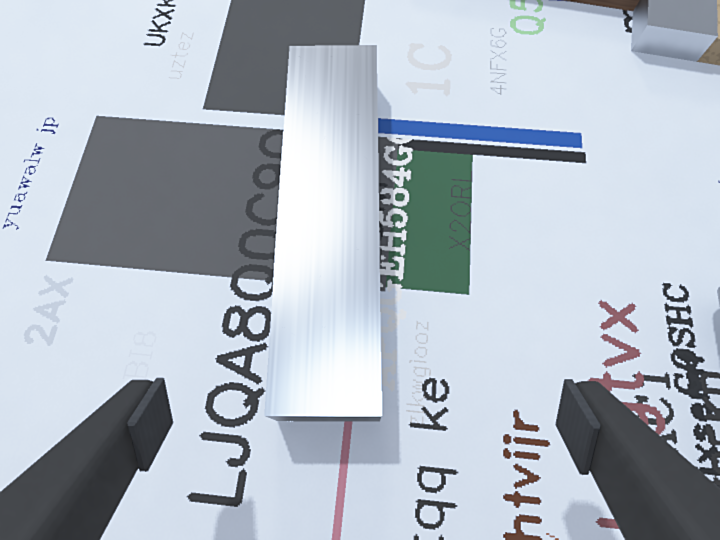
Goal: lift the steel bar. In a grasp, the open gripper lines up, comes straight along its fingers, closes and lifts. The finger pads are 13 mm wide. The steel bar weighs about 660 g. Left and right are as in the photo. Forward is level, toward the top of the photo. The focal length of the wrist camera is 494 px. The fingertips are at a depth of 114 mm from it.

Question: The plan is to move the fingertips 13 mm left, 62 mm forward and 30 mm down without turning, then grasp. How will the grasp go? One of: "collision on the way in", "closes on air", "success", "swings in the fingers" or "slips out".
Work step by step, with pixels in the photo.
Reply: Open fingertips: [191, 220] and [460, 219]
Their height above the table: 12 mm
Way in: clear.
The fingers overlap it by 19 mm from their tips.
Width at the pads: 32 mm
Once gripped, the pads press on it head-on.
Weight: about 660 g
Center of mass: [331, 218]
The pads can hold that.
Answer: success

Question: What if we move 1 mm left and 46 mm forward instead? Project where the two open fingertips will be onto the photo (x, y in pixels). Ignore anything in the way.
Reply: [191, 222] and [531, 221]

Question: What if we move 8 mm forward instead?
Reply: [174, 366] and [554, 367]
